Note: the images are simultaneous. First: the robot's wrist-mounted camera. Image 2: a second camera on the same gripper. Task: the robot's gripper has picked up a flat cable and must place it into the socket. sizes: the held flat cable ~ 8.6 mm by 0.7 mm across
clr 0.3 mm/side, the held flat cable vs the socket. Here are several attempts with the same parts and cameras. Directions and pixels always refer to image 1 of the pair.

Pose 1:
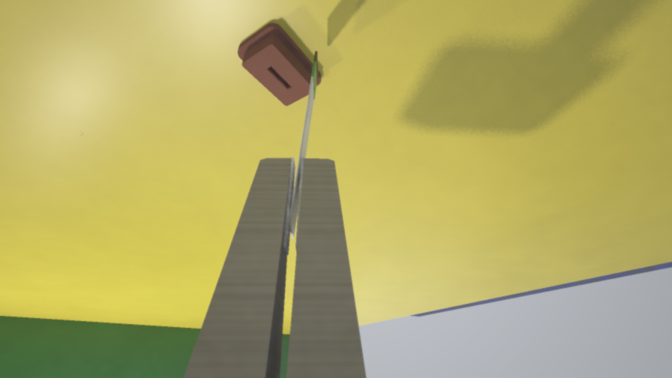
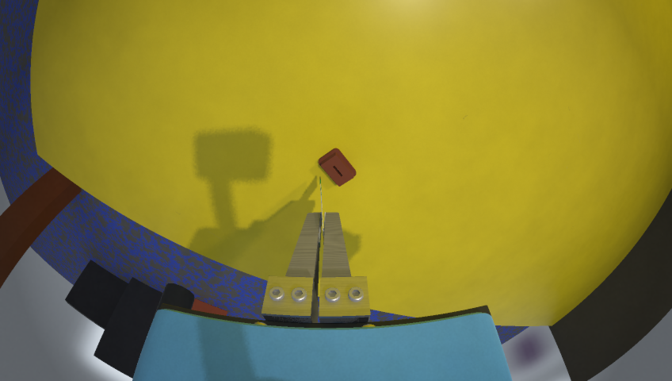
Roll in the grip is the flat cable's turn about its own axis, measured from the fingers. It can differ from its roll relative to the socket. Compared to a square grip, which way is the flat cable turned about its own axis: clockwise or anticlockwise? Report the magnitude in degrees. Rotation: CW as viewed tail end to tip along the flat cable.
0°
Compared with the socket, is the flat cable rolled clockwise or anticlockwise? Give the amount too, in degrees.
Clockwise, 35°
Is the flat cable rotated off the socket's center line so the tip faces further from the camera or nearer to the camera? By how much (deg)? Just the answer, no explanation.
Nearer, 3°
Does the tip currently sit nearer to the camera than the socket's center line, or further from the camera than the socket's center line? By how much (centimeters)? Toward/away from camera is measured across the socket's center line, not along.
Nearer, 0.86 cm

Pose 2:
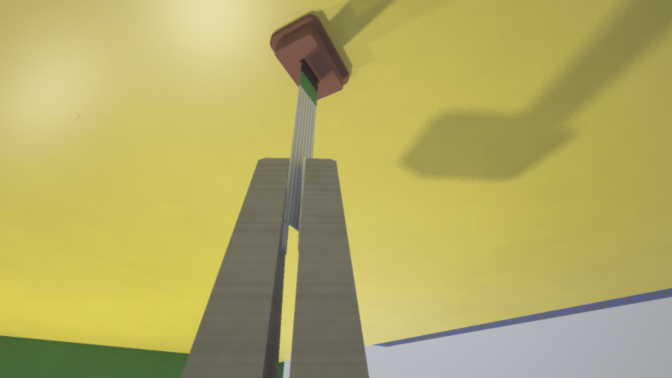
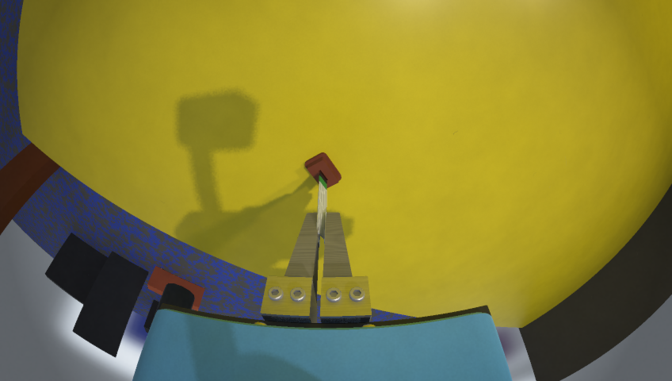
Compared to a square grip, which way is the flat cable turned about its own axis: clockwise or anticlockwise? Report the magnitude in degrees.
Anticlockwise, 29°
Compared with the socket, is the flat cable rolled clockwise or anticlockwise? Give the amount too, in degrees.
0°
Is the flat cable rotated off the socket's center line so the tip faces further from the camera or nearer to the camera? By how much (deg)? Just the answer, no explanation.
0°
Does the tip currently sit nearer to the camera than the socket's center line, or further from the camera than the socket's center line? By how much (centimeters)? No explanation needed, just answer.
0.00 cm

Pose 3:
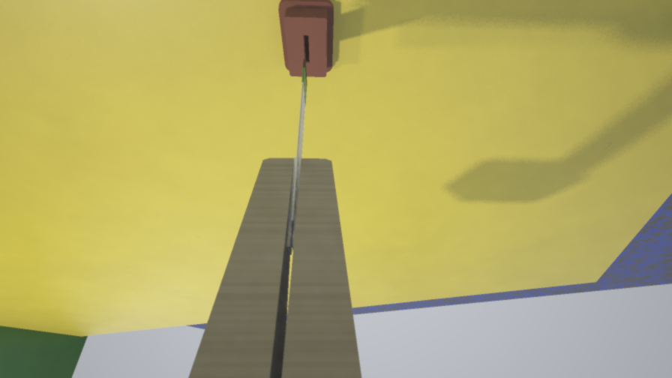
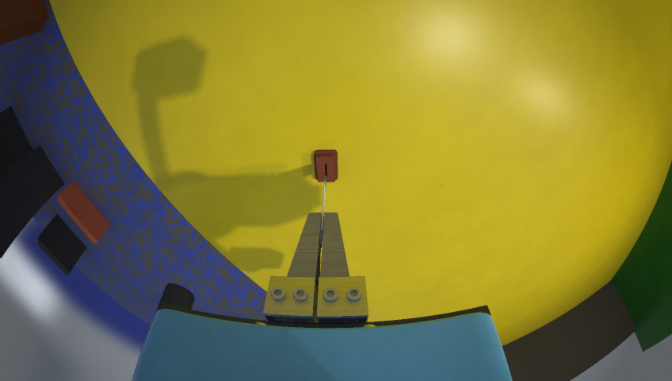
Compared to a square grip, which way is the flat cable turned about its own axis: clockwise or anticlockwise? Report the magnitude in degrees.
0°
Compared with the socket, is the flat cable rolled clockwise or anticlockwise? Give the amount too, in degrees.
0°
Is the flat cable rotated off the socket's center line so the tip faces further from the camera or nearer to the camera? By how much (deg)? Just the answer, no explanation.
0°
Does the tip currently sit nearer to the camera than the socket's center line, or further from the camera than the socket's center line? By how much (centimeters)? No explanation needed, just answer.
0.00 cm

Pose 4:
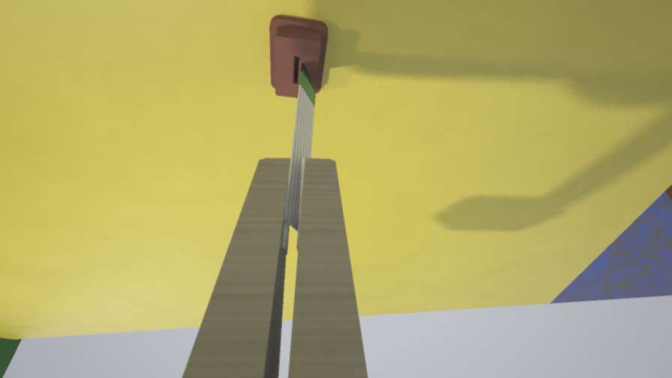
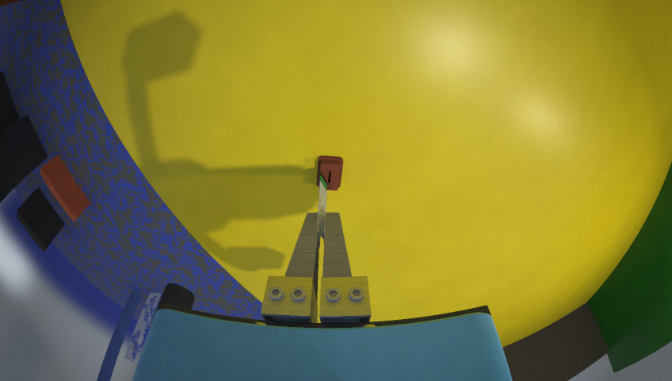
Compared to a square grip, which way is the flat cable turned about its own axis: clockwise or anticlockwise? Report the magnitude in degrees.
Anticlockwise, 25°
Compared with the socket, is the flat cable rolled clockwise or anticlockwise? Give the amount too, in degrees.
Anticlockwise, 32°
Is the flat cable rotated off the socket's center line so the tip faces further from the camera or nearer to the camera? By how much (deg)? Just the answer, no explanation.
Further, 1°
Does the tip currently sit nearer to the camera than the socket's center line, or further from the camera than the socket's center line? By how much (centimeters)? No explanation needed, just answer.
Further, 0.03 cm

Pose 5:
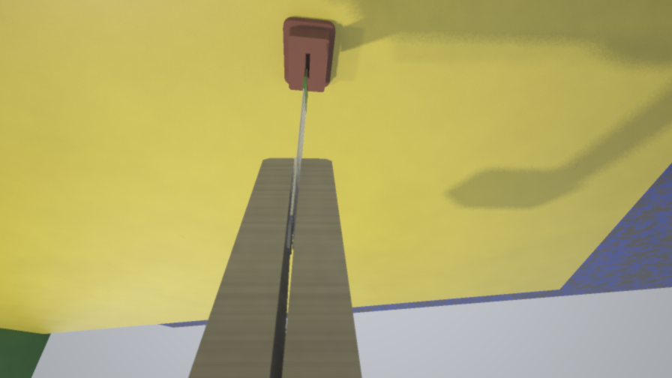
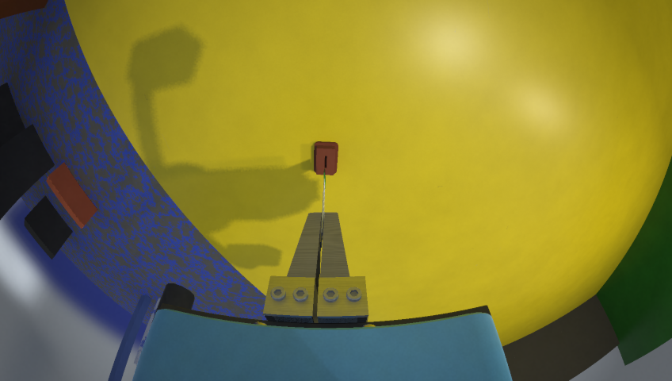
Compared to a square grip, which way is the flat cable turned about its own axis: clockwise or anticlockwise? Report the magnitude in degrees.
0°
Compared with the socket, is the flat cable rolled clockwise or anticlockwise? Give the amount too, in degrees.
Anticlockwise, 4°
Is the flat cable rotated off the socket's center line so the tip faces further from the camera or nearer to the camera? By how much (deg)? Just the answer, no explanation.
Further, 6°
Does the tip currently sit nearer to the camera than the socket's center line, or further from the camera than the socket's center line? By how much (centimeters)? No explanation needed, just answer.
Nearer, 0.27 cm

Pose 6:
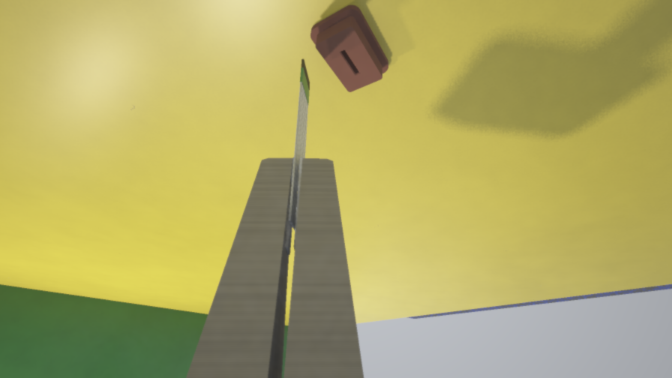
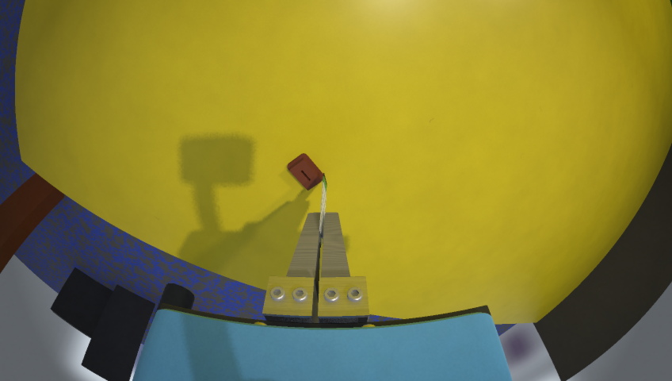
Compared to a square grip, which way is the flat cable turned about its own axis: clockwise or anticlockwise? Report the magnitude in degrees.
Anticlockwise, 9°
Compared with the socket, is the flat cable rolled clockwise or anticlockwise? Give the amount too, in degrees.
Clockwise, 24°
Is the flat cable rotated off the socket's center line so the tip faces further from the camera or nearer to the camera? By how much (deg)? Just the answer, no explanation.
Further, 3°
